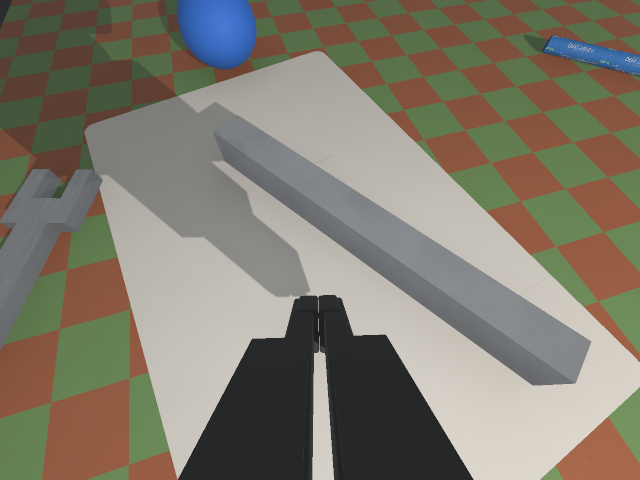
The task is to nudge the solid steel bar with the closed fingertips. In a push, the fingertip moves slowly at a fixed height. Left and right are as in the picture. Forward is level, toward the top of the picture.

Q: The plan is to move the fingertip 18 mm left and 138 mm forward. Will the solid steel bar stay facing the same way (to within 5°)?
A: No.

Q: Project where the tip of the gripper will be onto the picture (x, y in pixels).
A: [295, 136]

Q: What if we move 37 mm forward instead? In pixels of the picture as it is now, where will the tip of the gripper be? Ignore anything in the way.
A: [318, 254]
